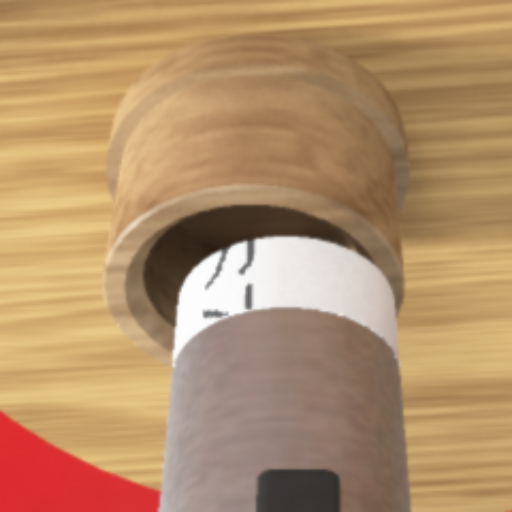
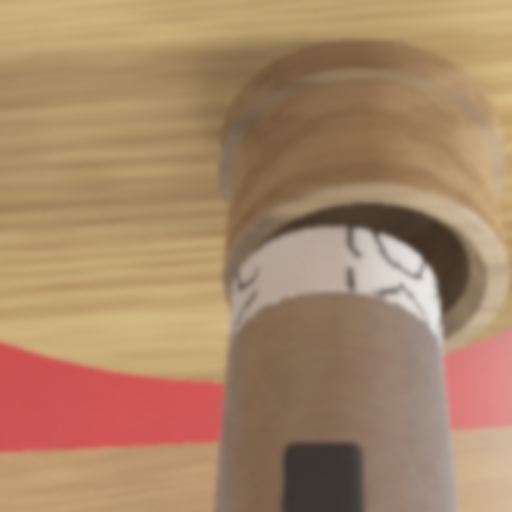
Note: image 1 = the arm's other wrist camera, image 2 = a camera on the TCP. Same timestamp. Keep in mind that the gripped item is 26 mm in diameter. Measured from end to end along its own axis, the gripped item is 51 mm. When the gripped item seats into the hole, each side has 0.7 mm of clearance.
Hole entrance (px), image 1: (253, 294)
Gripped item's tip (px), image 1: (286, 305)
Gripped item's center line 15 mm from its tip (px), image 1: (286, 416)
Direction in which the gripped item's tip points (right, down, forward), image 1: [0.00, -0.62, 0.78]
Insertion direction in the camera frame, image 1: [0.00, -0.60, 0.80]
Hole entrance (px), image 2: (365, 286)
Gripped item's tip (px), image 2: (334, 296)
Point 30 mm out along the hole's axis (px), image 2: (374, 510)
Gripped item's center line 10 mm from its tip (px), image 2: (334, 362)
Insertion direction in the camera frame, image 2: [0.00, -0.60, 0.80]
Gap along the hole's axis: 2 mm
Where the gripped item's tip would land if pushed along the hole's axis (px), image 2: (334, 286)
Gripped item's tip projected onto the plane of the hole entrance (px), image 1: (287, 294)

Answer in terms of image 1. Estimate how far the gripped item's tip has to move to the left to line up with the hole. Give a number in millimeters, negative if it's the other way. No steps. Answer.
4

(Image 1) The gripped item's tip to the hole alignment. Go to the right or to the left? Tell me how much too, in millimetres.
4 mm left
